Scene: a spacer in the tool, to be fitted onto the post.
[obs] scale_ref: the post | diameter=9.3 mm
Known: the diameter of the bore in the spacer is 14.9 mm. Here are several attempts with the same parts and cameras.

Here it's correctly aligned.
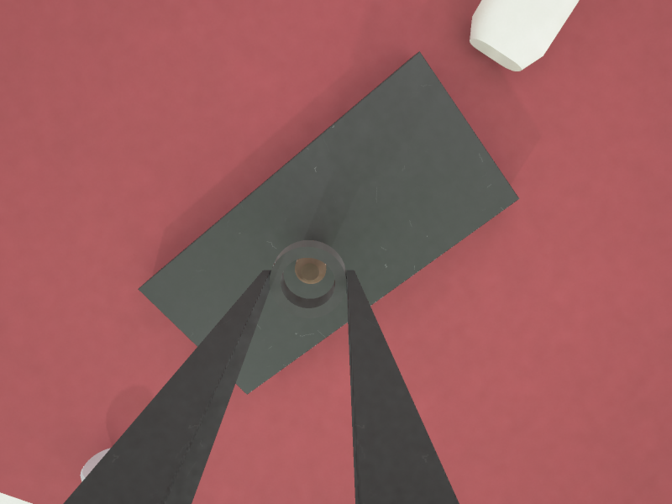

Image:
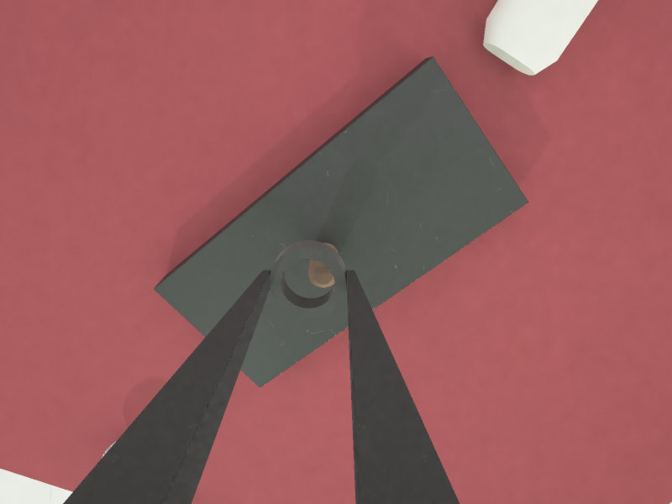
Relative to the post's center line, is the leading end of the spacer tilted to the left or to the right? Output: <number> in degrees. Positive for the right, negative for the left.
+3
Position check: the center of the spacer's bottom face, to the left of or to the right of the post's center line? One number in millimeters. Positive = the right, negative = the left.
-3.9
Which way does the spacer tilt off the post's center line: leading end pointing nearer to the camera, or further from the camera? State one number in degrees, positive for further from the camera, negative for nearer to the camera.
+1
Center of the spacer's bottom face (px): [310, 274]
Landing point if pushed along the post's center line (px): [311, 267]

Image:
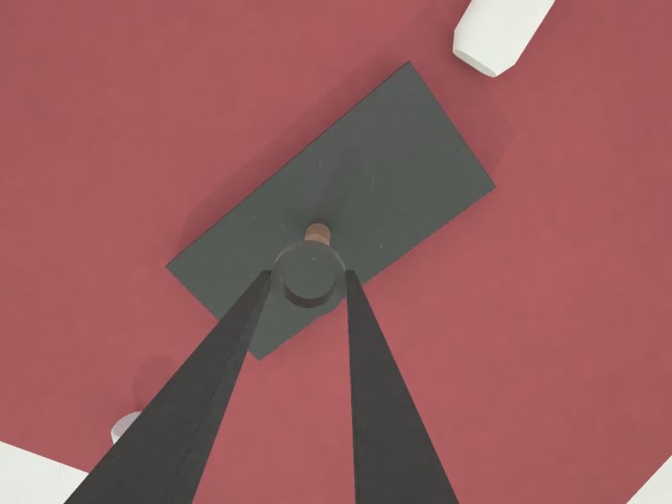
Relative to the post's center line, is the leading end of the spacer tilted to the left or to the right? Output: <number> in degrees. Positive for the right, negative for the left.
0
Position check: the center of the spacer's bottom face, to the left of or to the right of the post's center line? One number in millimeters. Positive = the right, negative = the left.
-0.5
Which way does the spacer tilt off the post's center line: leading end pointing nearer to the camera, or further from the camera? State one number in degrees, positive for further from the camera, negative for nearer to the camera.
0
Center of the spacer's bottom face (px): [309, 275]
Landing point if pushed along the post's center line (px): [314, 248]

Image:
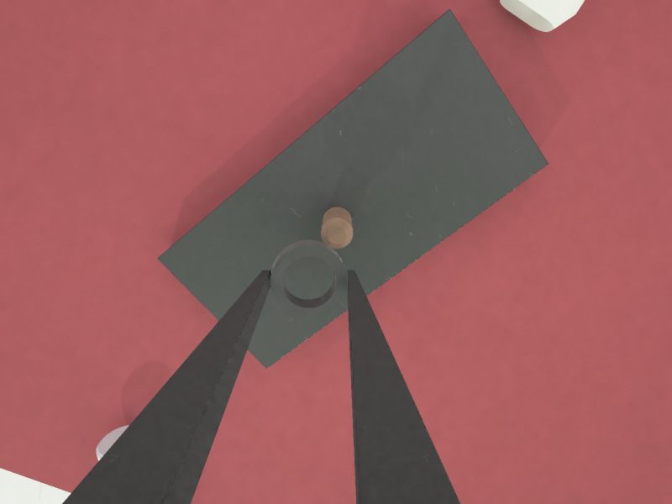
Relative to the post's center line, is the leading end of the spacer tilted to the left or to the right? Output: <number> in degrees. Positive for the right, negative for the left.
-5
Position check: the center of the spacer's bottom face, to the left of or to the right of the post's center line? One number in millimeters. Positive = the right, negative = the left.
-6.8
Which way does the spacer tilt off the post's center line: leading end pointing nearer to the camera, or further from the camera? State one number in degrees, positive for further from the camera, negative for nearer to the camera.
+4
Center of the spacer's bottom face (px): [308, 275]
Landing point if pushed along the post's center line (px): [309, 271]

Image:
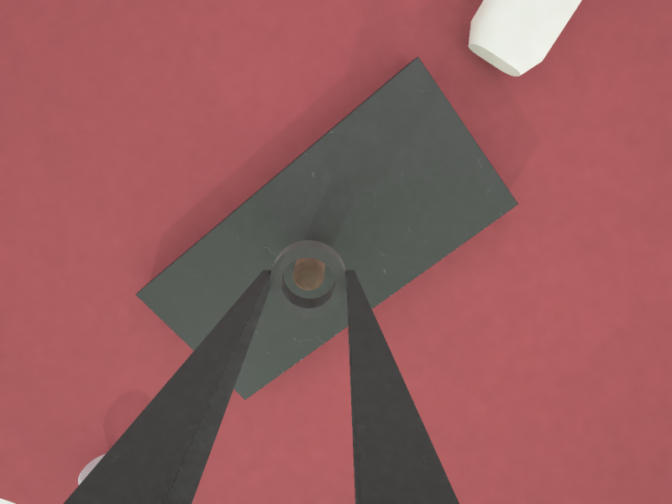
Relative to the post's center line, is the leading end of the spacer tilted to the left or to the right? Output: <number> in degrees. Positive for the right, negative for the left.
0
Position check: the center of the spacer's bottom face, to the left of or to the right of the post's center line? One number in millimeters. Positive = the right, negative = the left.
+0.3
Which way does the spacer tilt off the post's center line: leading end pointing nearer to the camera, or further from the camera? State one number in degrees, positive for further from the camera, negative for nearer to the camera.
0
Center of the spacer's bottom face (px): [309, 274]
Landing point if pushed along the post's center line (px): [309, 273]

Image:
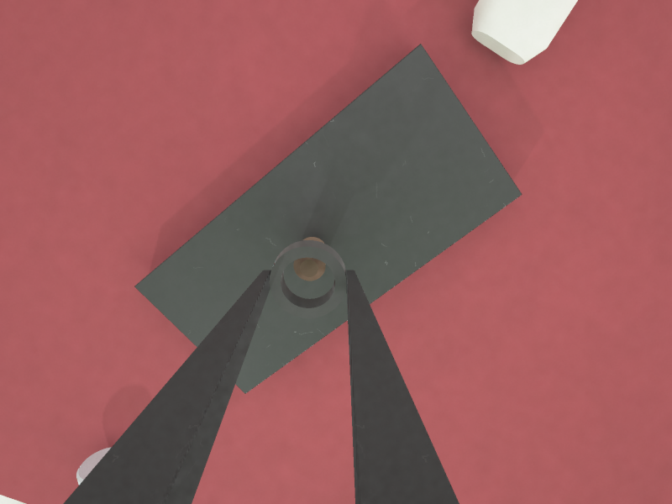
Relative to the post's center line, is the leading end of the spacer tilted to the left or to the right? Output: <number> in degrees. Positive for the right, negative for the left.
0
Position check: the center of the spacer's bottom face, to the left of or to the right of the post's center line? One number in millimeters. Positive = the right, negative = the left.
+0.5
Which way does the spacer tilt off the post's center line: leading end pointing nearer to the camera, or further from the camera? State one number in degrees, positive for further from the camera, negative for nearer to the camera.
0
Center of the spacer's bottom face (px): [309, 275]
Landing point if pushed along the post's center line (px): [309, 274]

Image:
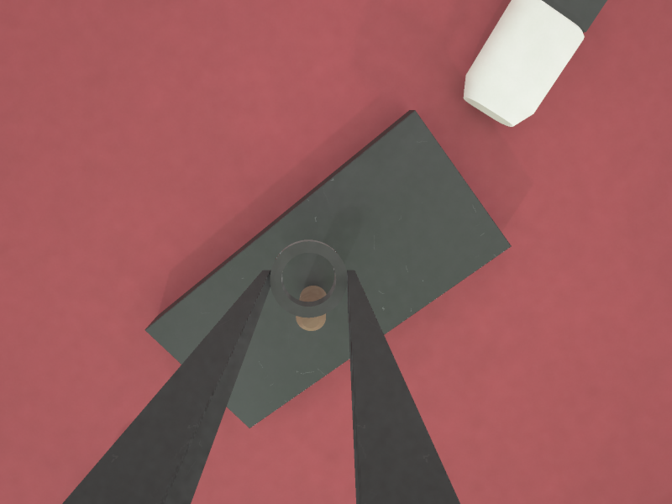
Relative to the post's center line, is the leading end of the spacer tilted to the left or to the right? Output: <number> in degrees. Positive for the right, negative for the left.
-3
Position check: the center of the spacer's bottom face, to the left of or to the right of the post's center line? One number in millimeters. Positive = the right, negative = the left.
-2.6
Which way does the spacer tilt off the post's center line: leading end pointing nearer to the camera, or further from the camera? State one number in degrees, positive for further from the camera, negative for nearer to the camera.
+13
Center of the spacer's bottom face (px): [308, 276]
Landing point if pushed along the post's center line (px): [309, 272]

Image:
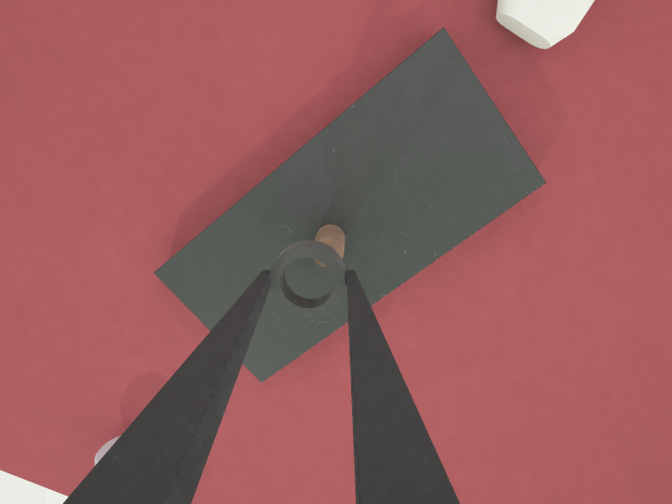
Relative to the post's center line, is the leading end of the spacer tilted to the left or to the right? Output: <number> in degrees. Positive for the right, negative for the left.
+2
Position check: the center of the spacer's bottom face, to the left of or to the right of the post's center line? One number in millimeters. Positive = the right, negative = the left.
-3.4
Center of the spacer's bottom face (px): [310, 275]
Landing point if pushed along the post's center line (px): [310, 273]
